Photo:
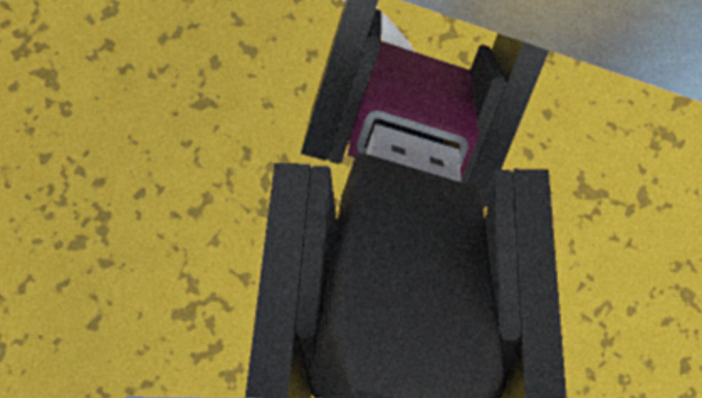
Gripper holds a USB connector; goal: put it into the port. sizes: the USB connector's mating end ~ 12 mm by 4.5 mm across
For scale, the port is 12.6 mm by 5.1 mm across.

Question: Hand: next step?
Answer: It's lined up and straight, so push it straight in.
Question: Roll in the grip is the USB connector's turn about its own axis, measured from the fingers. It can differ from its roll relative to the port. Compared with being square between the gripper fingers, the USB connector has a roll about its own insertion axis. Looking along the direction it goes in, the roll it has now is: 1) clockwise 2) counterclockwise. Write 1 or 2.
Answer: 1
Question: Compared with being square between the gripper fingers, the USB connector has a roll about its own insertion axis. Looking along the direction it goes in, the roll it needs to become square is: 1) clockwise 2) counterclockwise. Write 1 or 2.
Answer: 2
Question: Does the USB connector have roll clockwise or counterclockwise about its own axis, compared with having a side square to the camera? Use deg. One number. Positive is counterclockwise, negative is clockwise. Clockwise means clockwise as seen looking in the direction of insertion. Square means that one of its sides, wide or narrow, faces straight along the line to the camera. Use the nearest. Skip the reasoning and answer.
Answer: -18
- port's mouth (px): x=412, y=146
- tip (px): x=412, y=150
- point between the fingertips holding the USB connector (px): x=411, y=210
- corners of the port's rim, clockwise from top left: x=374, y=116, x=461, y=143, x=449, y=174, x=363, y=148
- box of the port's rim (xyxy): [363, 116, 461, 174]
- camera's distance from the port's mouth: 12.0 cm
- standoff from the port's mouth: 1 mm
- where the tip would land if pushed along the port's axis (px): x=412, y=147
